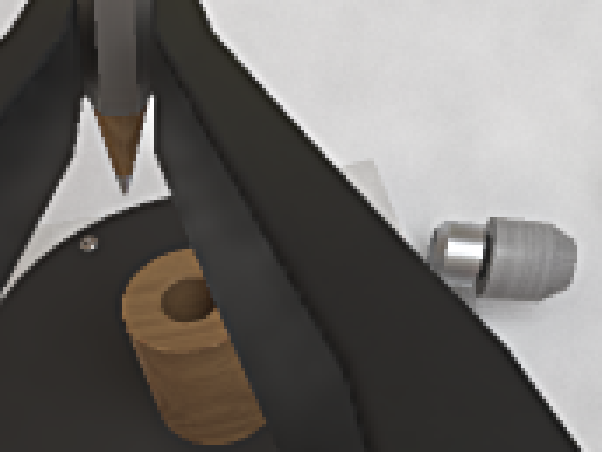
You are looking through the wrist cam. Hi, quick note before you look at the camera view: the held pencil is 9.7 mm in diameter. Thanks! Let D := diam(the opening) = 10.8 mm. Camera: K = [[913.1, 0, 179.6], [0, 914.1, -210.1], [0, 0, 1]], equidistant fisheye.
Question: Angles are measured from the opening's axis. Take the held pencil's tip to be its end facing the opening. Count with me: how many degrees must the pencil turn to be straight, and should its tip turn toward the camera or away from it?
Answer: 6 degrees, toward the camera.

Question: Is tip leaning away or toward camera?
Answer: away

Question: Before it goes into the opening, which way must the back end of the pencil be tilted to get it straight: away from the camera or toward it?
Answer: The back end must be tilted 6° away from the camera.

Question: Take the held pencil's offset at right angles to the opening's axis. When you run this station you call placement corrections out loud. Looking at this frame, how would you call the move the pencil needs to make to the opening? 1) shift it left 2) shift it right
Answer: 2

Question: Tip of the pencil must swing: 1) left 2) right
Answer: 2

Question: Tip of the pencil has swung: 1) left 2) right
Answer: 1

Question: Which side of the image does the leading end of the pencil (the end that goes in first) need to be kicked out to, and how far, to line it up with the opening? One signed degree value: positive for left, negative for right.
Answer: -9°

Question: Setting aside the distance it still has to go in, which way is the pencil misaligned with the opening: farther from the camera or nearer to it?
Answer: Nearer

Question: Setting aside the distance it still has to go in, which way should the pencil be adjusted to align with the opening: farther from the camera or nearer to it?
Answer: Farther
